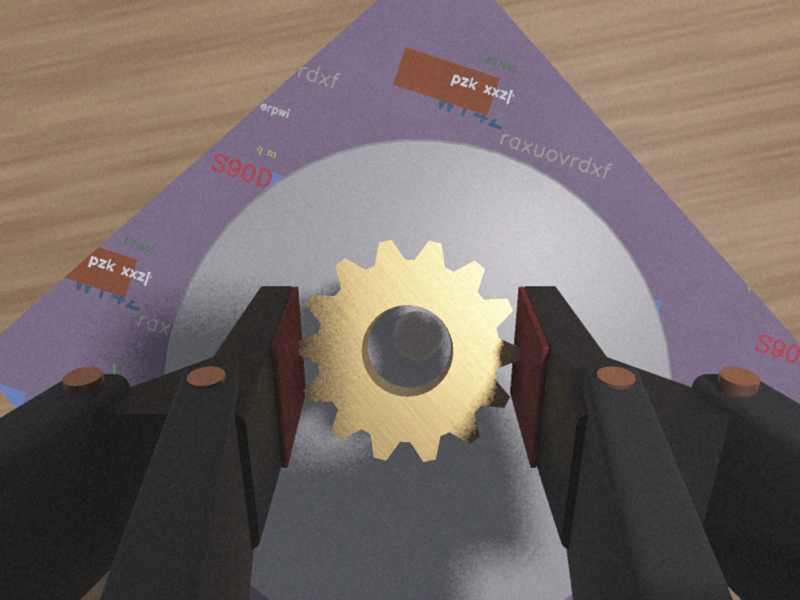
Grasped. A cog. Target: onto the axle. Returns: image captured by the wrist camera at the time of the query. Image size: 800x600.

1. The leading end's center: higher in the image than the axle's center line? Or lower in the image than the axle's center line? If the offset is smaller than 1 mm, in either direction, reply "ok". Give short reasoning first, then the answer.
Leading end at [409, 346], axle at [417, 336]
Gap along the axis ≈ 37.9 mm
Pushed straight on, it lands at [407, 336]
Its miss has a component of 0.4 px toward the top of the picture
Scale that way ≈ 4.05 px/mm
Offset = 0.4 / 4.05 = 0.1 mm
Answer: ok
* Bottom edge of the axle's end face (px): [417, 357]
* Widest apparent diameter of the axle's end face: 41 px
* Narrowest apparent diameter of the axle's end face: 41 px
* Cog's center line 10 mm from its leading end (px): [407, 349]
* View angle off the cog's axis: 4°
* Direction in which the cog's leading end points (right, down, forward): [0.03, 0.00, 1.00]
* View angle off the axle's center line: 3°
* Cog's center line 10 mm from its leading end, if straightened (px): [409, 349]
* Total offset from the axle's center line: 2.5 mm
